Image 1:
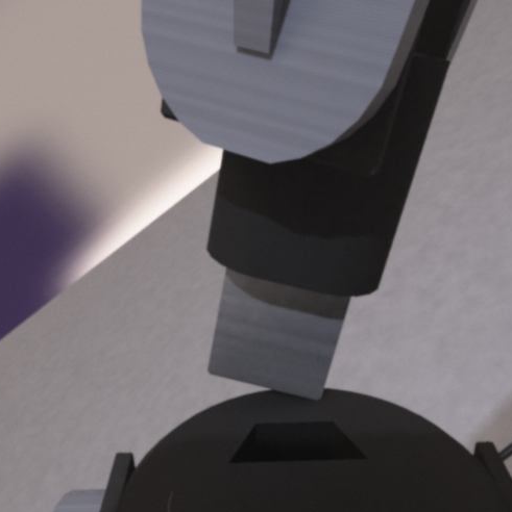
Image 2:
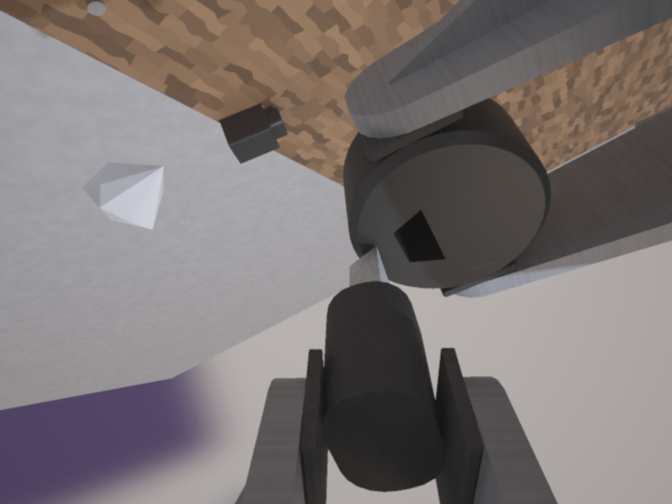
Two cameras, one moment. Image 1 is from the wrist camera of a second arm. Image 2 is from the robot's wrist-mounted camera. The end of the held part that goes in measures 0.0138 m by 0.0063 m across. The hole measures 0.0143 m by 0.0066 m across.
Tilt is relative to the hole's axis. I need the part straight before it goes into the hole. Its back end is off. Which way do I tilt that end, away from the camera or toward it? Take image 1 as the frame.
Away from the camera.

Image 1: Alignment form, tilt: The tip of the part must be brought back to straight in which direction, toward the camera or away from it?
The tip must be brought back 2° toward the camera.

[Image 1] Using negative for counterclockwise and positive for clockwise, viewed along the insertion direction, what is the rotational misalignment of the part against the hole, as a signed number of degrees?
+8°

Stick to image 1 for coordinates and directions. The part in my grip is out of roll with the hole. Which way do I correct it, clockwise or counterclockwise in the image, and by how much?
Counterclockwise, by 8°.

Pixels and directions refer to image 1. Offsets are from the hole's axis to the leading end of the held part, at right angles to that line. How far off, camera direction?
11.1 mm too far from the camera.

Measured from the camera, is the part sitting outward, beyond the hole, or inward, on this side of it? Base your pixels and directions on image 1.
Outward

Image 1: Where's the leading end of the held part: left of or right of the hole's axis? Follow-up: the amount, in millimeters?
Left, 3.2 mm

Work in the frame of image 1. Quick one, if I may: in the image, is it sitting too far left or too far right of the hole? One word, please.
left
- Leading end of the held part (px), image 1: x=266, y=373
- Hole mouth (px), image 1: x=296, y=440
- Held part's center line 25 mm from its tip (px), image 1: x=313, y=177
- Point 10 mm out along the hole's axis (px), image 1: x=295, y=360
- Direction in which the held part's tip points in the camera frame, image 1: [-0.18, 0.87, 0.46]
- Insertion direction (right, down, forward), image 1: [0.04, 0.90, 0.43]
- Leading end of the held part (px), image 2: x=371, y=277
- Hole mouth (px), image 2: x=417, y=242
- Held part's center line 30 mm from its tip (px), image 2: x=380, y=394
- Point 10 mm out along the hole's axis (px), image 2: x=427, y=280
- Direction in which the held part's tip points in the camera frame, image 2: [0.02, -0.50, 0.86]
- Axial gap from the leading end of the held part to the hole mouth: 1.6 mm
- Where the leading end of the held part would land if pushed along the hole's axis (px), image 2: x=370, y=272
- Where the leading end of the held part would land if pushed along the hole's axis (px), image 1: x=266, y=384
